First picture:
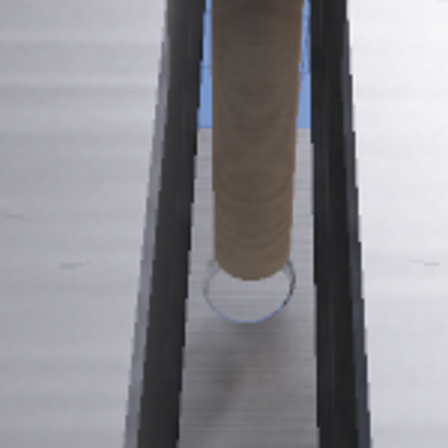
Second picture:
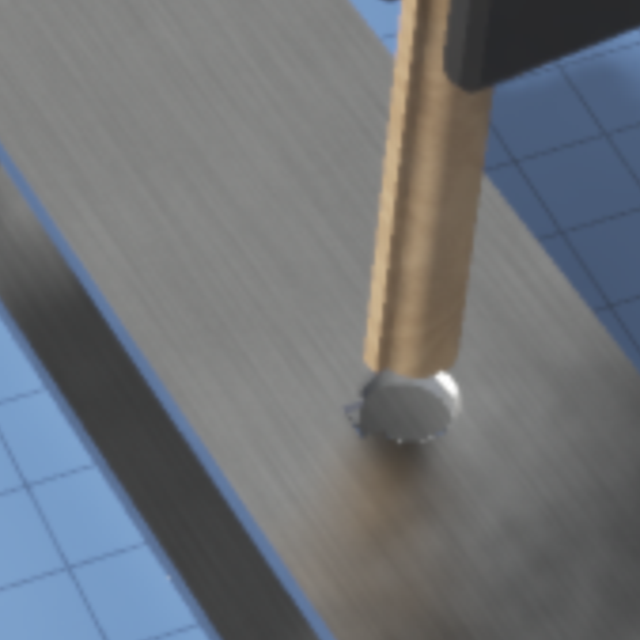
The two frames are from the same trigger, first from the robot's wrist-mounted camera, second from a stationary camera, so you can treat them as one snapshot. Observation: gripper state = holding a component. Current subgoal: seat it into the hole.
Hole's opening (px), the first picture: [248, 279]
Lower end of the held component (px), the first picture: [252, 246]
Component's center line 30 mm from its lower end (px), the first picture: [255, 73]
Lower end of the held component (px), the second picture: [416, 347]
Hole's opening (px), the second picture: [408, 401]
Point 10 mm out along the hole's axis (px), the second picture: [417, 340]
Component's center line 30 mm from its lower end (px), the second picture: [441, 142]
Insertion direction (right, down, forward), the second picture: [0.00, 0.63, 0.78]
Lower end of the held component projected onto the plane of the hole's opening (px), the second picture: [409, 394]
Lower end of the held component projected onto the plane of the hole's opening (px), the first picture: [254, 284]

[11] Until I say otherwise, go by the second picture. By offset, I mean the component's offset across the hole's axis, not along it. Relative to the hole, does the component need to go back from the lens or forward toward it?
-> Forward toward the lens, 1 mm.

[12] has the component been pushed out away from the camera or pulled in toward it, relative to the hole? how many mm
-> pushed out away from the camera, 1 mm

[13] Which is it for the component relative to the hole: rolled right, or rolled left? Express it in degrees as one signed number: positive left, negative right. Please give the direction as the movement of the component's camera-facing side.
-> -2

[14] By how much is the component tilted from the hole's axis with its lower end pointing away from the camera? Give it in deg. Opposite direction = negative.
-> -2

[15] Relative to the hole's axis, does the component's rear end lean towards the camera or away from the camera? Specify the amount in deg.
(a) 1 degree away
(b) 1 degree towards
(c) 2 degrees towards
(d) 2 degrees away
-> d

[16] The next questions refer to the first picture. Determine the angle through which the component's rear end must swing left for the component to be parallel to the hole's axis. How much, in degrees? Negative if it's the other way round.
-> +3

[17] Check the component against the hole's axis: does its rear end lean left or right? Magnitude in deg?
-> Right, 3 degrees
